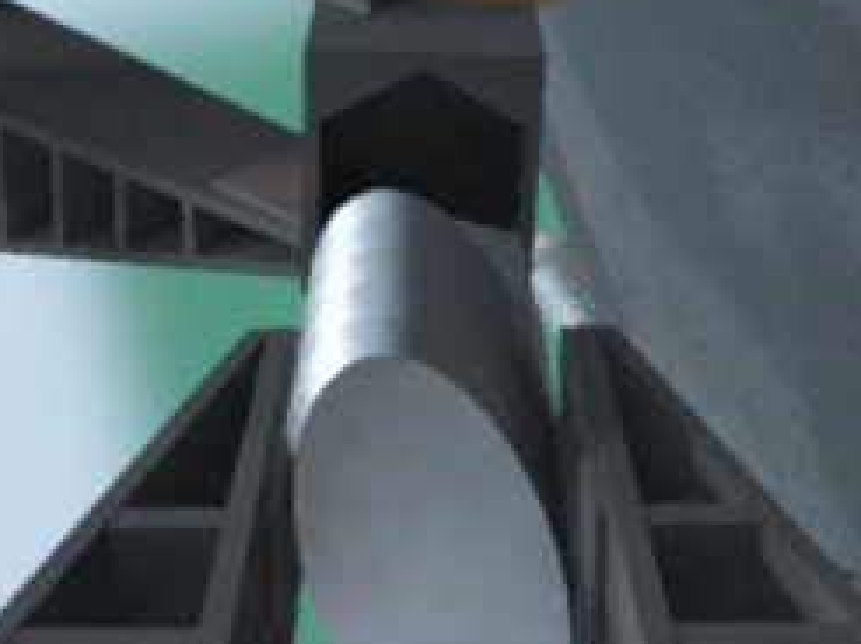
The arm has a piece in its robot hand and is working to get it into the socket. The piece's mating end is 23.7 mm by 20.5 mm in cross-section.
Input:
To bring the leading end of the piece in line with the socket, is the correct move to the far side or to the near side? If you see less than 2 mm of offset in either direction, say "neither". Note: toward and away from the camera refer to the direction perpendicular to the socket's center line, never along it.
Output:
Near side

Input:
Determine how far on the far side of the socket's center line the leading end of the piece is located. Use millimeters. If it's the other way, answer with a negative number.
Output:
11.6

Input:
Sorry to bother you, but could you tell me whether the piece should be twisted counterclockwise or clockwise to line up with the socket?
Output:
Clockwise

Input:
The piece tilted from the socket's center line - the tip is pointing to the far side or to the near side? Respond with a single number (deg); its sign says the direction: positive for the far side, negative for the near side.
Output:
1

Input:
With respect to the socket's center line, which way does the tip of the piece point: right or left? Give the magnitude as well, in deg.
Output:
0°
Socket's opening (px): (420, 178)
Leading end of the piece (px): (432, 305)
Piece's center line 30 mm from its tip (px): (433, 498)
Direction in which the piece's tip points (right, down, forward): [0.00, -0.29, 0.96]
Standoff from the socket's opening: 4.8 mm
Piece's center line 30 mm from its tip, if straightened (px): (433, 503)
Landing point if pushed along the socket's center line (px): (431, 280)
